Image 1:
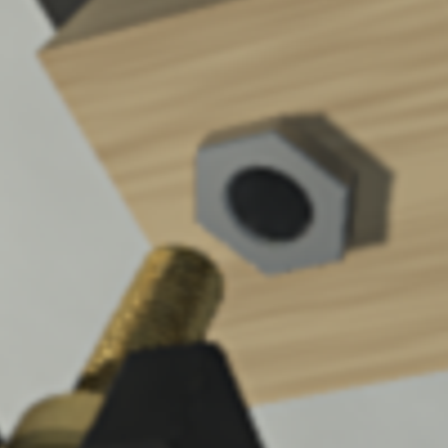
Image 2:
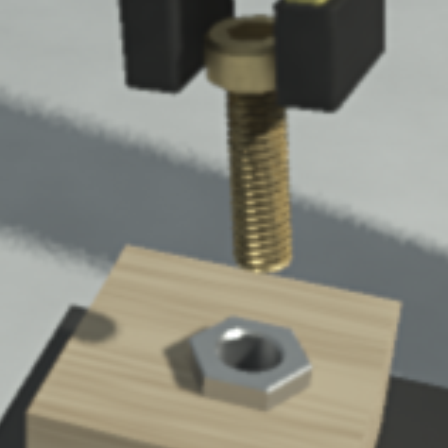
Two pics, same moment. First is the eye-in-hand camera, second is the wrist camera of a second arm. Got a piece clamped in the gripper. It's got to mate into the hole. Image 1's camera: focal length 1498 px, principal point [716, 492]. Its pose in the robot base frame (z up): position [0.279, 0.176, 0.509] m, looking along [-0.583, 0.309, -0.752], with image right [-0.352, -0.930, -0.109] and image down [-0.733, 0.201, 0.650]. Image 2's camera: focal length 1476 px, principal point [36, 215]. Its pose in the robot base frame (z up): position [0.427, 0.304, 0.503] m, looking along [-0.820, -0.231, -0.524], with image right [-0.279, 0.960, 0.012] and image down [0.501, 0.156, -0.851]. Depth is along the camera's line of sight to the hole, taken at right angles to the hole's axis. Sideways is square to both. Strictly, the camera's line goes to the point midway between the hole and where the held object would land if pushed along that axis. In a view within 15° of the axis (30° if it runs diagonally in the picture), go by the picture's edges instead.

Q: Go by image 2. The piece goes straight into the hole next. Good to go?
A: Not yet. Swing the piece's tail end 7 deg to the right, pivoting on its leading end. Move the piece 0.5 mm to the left and 3.8 mm away from the viewer. Then slide it straight in.
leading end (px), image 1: [184, 277]
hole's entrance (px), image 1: [269, 207]
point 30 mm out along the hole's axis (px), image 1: [183, 339]
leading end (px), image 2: [262, 259]
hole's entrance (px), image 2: [249, 351]
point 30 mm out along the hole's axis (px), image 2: [265, 207]
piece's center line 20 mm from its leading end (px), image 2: [258, 153]
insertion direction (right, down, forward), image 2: [-0.01, 0.85, 0.52]
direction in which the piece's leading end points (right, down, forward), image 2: [0.11, 0.87, 0.48]
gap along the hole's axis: 22.1 mm
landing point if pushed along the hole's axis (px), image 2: [251, 364]
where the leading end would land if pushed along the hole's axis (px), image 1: [248, 185]
